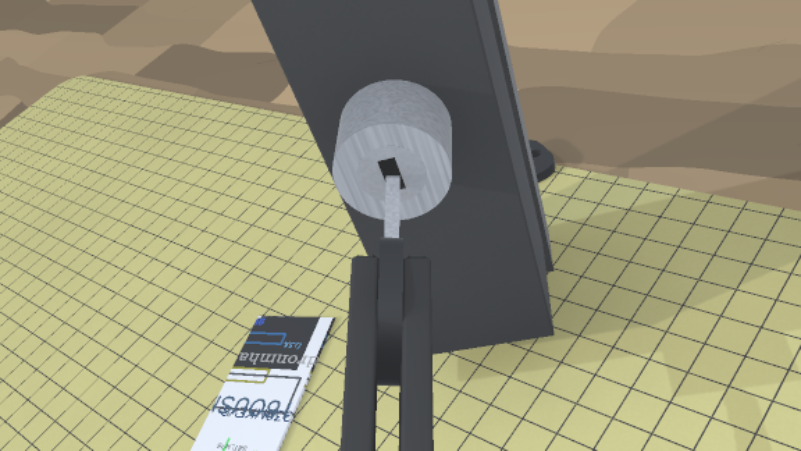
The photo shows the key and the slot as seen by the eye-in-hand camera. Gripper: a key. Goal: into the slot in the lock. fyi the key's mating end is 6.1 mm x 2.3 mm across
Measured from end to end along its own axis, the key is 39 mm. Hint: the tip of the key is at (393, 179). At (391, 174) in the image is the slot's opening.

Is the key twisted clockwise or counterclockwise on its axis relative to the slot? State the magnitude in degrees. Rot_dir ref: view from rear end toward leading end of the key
clockwise, 18°
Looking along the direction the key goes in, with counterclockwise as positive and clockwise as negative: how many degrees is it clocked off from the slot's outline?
-18°
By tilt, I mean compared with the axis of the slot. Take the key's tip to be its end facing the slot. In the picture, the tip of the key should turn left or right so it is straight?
right
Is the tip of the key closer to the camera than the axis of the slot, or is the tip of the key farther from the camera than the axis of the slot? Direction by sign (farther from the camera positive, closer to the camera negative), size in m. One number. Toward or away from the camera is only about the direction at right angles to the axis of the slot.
0.0008
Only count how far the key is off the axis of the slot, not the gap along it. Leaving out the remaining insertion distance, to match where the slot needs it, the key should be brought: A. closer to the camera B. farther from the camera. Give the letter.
A
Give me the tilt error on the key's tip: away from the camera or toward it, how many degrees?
Toward the camera, 3°
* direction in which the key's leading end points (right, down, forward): [0.03, -0.77, 0.64]
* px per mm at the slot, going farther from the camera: 4.7
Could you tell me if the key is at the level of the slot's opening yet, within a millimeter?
yes
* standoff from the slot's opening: 0.0002 m
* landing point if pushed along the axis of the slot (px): (393, 178)
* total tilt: 4°
